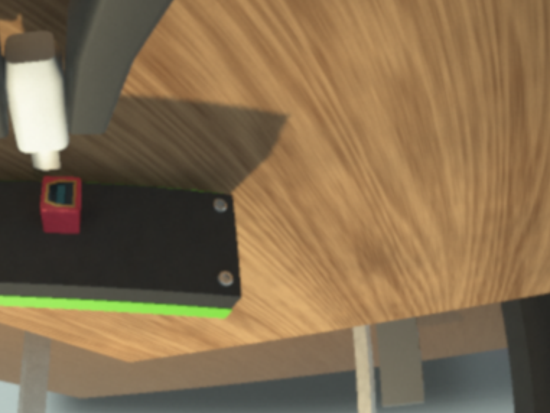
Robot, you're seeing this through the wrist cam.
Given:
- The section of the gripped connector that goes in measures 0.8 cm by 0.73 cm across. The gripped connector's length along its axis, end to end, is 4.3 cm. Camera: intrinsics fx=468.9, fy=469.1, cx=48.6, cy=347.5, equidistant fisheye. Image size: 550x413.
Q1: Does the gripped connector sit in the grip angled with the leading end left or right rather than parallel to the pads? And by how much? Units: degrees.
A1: 4° right
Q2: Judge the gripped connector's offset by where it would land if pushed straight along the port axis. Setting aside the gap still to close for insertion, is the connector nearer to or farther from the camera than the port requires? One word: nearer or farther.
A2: farther
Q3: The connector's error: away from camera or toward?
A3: Away from the camera.
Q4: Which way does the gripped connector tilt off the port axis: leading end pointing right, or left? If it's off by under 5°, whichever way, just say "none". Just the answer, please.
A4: none
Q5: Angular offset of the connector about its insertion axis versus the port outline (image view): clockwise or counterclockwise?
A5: counterclockwise
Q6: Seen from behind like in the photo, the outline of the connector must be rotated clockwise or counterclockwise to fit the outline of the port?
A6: clockwise
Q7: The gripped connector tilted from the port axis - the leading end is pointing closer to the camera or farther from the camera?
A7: farther
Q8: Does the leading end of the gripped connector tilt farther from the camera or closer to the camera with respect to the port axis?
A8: farther
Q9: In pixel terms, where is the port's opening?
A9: (60, 193)
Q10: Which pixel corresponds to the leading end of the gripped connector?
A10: (46, 158)
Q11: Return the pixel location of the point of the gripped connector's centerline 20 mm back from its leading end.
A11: (39, 114)
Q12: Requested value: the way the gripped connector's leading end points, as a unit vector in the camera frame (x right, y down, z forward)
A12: [0.08, 0.20, 0.98]
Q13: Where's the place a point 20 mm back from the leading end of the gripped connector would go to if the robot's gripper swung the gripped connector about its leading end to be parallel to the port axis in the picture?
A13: (40, 111)
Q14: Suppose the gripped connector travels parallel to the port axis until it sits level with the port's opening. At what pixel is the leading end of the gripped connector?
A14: (49, 179)
